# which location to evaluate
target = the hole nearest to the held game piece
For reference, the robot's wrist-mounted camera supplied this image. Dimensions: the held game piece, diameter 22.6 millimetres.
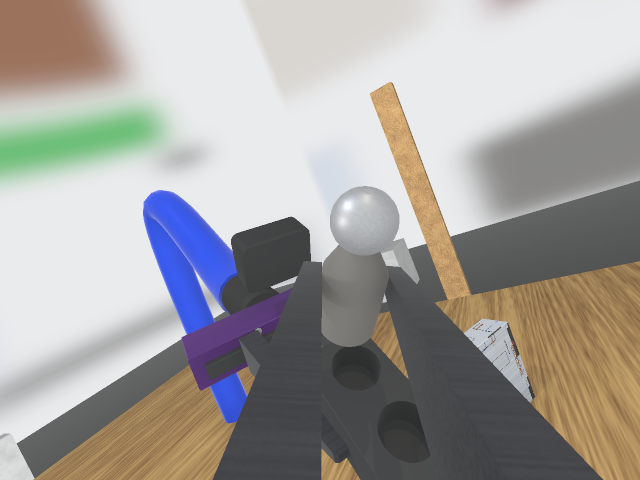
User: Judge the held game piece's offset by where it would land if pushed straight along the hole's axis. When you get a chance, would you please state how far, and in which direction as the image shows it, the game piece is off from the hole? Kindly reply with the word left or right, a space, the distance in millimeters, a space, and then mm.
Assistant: left 5.6 mm
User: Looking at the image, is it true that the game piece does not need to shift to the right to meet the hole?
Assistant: No
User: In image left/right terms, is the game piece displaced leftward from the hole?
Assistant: Yes
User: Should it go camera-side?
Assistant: No.
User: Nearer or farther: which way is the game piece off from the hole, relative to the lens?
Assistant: Nearer
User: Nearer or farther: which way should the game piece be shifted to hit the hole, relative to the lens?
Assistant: Farther
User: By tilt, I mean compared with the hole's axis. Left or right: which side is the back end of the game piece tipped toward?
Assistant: Right
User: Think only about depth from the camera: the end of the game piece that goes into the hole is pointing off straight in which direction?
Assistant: Away from the camera
